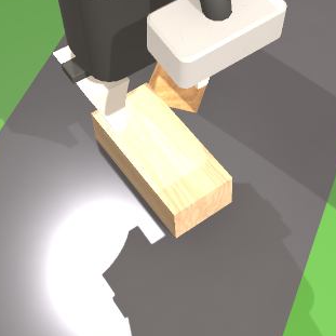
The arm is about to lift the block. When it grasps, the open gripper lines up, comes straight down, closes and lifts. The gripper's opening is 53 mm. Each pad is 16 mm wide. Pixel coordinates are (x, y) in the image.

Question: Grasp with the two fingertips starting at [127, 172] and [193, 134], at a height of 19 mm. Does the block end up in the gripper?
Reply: Yes
